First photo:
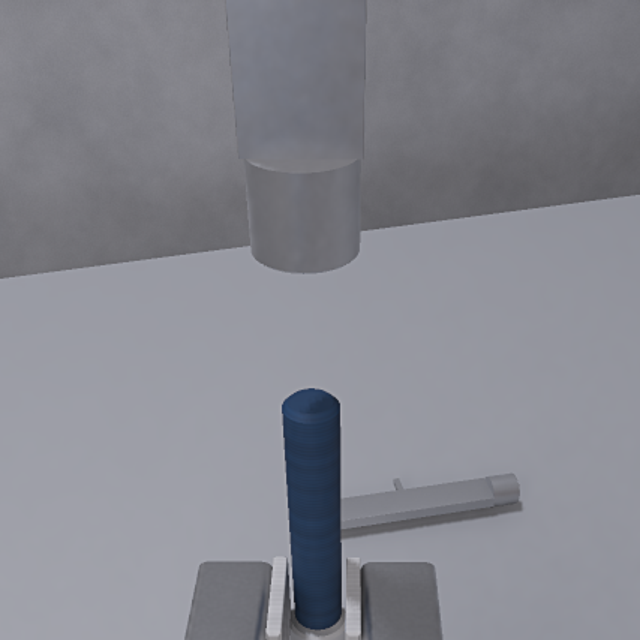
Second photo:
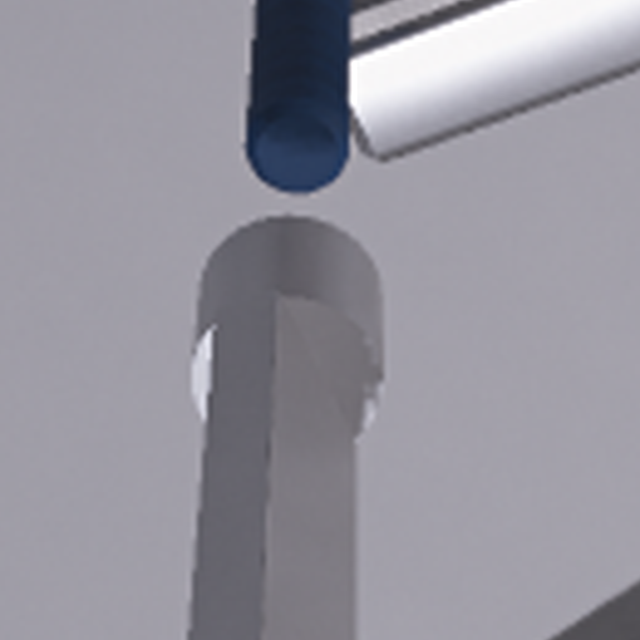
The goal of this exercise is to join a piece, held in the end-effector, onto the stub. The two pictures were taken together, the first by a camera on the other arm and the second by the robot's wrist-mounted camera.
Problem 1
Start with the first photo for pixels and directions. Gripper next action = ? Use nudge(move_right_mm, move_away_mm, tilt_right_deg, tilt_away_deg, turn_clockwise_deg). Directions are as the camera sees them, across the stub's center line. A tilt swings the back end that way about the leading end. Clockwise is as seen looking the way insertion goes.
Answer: nudge(0.0, 0.0, 0, 0, 0)
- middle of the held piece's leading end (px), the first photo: (305, 250)
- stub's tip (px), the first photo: (310, 400)
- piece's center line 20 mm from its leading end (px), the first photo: (299, 65)
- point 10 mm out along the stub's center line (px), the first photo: (308, 335)
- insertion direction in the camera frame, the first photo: [0.00, 0.73, 0.68]
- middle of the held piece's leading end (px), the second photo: (291, 295)
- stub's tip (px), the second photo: (297, 152)
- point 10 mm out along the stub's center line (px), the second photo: (294, 216)
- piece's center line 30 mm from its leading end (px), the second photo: (280, 540)
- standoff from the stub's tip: 21 mm
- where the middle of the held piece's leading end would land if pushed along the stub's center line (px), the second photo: (297, 152)
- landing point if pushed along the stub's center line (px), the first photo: (310, 400)
